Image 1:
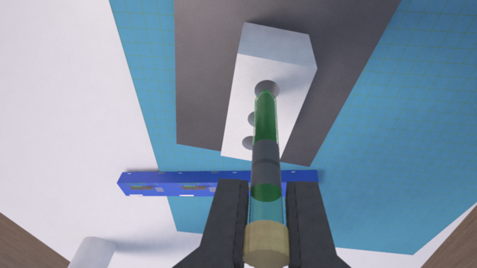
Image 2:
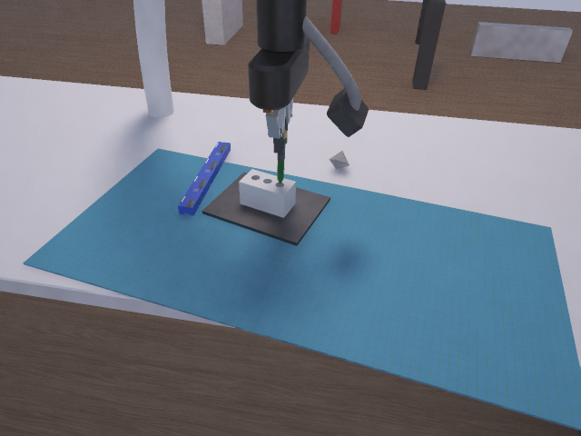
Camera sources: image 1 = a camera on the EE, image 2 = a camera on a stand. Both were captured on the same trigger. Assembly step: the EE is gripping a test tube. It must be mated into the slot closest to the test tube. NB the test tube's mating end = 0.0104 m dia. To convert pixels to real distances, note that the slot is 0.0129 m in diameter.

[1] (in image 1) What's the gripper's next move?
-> It's lined up and straight, so slide it straight in.
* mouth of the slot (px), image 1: [266, 90]
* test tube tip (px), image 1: [265, 91]
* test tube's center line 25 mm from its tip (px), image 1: [265, 122]
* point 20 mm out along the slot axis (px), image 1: [266, 115]
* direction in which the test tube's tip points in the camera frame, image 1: [0.07, -0.67, 0.74]
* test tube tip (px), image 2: [280, 183]
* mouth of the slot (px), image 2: [279, 184]
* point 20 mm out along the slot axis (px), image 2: [279, 172]
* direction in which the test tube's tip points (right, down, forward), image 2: [-0.04, 0.77, 0.64]
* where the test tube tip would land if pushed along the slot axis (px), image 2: [280, 184]
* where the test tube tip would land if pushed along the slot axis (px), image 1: [265, 89]
